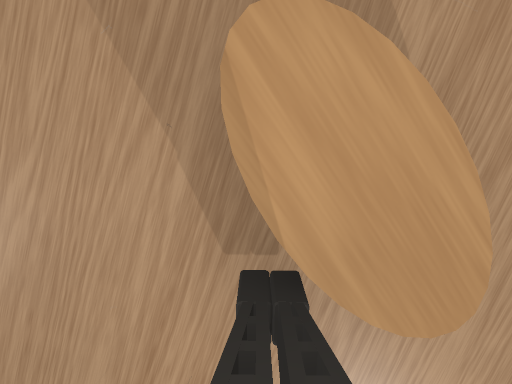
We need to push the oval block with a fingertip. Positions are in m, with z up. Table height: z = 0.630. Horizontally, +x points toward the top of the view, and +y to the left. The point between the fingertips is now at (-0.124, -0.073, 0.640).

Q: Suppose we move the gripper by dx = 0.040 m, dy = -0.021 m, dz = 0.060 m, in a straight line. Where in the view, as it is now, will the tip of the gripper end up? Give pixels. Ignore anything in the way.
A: (452, 233)

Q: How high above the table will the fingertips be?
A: 0.070 m

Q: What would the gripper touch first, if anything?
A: The oval block
